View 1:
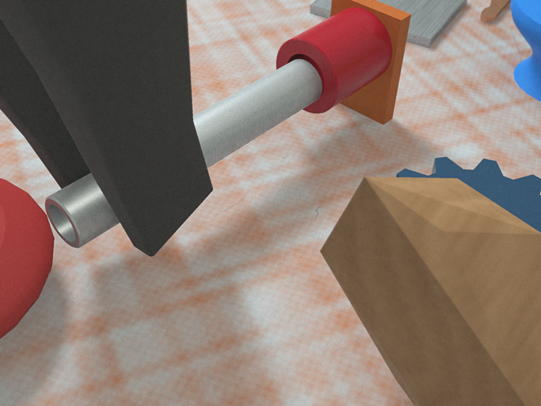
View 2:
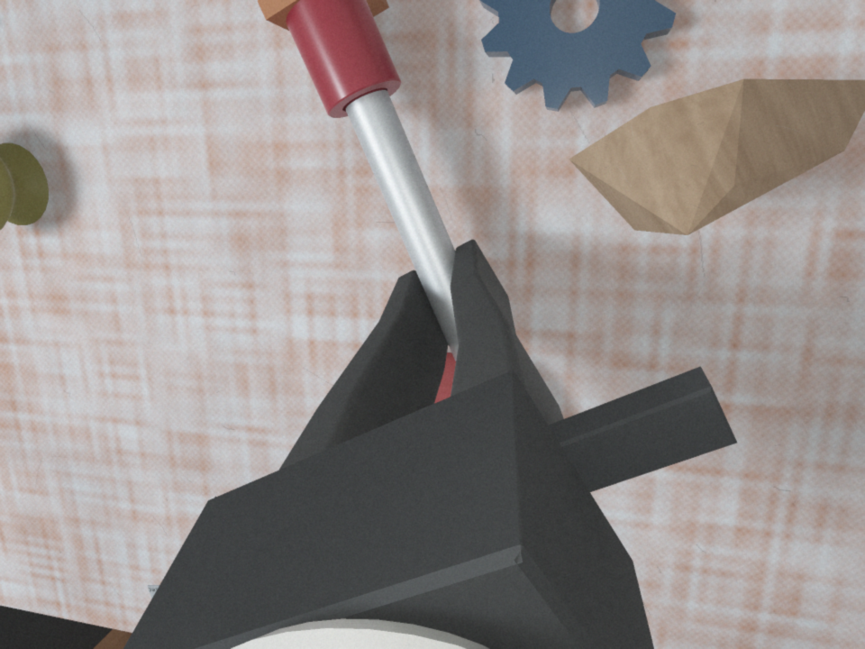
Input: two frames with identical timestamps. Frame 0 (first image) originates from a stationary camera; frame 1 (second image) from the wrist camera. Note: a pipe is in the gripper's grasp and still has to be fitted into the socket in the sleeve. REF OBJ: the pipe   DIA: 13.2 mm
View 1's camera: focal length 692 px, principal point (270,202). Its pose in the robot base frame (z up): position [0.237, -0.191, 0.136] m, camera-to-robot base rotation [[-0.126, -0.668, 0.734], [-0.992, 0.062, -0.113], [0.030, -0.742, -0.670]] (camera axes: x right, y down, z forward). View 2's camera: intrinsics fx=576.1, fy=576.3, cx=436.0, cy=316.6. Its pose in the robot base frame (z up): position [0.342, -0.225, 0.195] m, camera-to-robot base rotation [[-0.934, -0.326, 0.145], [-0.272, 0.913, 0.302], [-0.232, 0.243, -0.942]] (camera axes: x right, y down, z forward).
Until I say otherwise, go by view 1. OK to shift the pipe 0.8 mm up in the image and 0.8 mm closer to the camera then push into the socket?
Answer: Yes. It's already straight, so go ahead.

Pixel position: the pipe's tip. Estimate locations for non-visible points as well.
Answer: (304,80)

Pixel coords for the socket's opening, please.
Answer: (305,77)

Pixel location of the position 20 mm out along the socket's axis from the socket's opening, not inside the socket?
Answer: (257,105)

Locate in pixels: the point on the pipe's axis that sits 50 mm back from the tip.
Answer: (172,158)

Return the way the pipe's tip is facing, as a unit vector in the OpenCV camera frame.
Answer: [0.67, -0.48, 0.56]

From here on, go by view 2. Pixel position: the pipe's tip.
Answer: (366,101)

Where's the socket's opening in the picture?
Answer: (365,100)

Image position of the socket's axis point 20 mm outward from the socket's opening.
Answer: (394,165)

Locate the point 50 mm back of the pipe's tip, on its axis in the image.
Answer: (435,261)

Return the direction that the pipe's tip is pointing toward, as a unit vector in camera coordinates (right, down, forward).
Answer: [-0.40, -0.91, -0.14]

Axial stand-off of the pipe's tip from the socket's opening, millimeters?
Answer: 0.2 mm

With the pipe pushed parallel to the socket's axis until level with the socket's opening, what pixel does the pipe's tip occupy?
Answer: (366,100)

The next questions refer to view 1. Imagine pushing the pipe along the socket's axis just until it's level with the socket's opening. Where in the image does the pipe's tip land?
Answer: (304,80)
